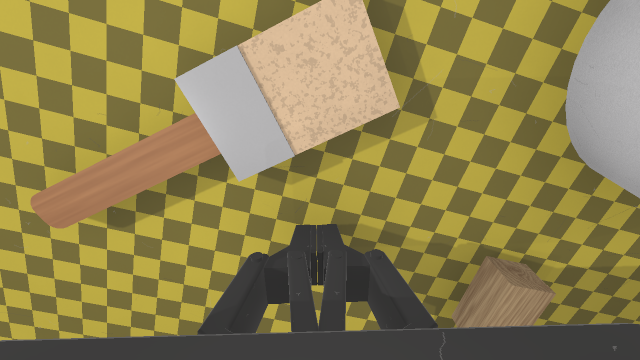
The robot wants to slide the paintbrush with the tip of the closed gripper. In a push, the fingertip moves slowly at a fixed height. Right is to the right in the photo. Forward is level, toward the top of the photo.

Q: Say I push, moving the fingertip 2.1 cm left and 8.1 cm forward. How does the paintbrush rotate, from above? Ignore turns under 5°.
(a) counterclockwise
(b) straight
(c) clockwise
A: a
